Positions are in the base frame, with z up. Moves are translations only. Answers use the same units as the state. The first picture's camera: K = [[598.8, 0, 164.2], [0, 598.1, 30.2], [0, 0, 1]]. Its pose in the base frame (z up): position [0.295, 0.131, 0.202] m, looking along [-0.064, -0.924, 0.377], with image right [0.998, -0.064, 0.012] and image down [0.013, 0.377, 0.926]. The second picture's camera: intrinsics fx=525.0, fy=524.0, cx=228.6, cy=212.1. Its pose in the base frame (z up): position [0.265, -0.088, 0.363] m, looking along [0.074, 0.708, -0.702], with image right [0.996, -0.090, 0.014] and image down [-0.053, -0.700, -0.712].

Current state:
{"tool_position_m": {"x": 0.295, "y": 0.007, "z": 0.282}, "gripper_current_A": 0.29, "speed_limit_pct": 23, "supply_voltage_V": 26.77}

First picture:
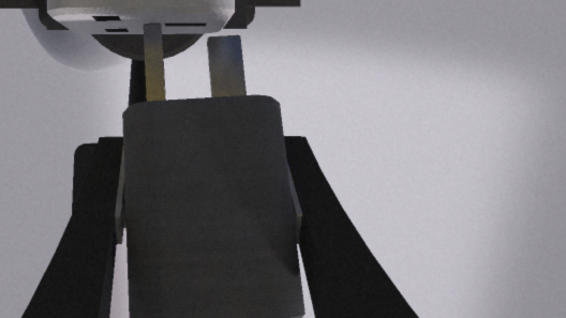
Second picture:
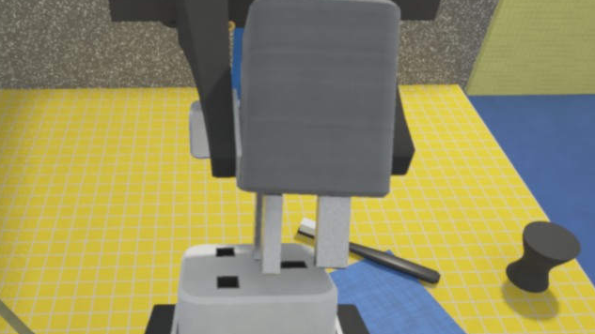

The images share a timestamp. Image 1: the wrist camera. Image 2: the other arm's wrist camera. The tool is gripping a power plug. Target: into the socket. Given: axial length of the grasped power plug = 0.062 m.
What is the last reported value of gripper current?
0.29 A
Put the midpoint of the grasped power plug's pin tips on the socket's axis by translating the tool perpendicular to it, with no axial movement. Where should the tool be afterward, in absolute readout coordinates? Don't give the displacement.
{"x": 0.286, "y": 0.015, "z": 0.278}
